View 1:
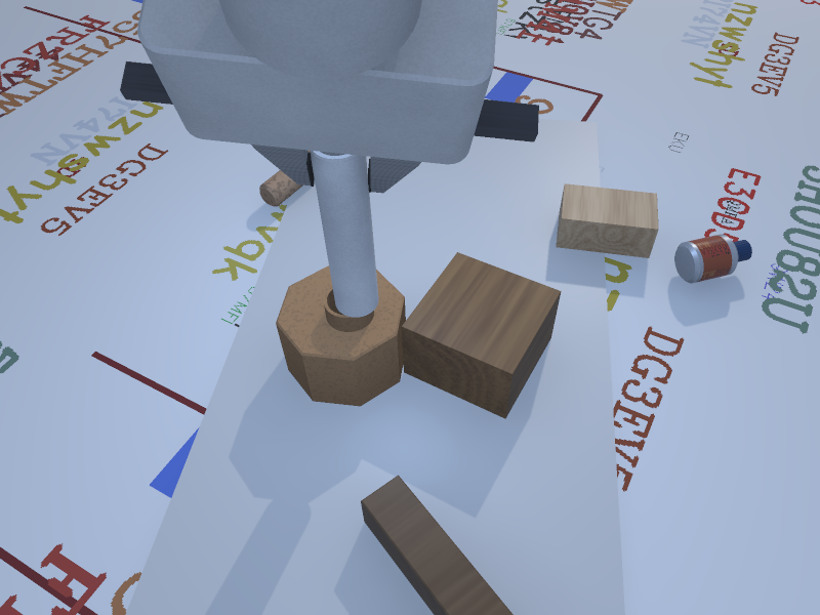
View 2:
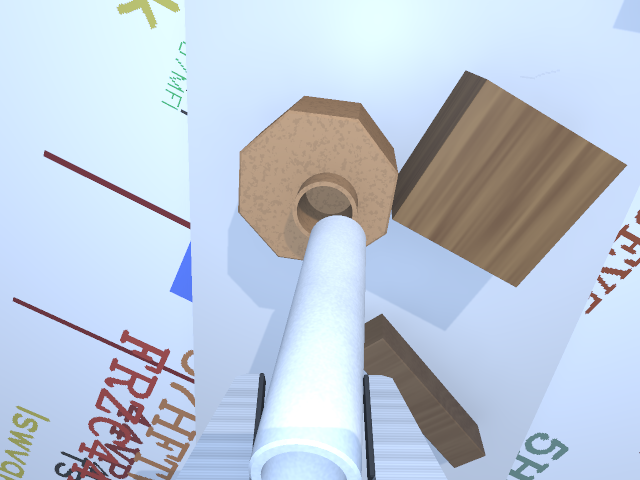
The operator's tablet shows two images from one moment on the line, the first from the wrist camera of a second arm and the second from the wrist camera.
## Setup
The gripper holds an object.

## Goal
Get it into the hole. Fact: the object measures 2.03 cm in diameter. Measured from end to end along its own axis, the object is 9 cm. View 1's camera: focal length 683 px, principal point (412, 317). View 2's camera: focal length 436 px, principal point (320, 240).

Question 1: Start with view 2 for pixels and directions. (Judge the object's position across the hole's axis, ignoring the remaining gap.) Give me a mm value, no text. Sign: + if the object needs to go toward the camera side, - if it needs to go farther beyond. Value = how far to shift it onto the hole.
6.5

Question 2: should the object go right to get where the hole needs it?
no

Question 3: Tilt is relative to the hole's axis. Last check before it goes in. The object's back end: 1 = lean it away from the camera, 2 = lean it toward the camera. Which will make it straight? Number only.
2

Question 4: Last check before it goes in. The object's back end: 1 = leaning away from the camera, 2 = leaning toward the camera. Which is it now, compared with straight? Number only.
1
